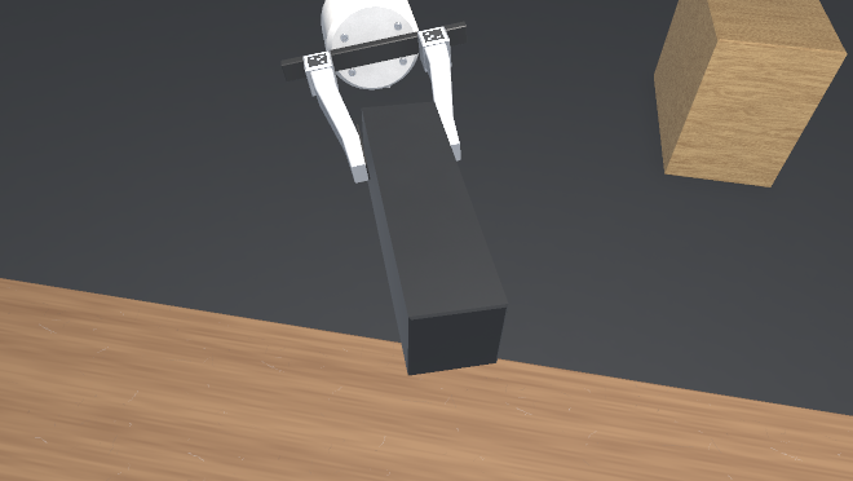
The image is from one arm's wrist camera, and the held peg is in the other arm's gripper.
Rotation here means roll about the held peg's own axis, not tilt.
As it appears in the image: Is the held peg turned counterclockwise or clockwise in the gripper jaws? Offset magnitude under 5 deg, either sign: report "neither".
clockwise
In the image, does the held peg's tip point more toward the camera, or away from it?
toward
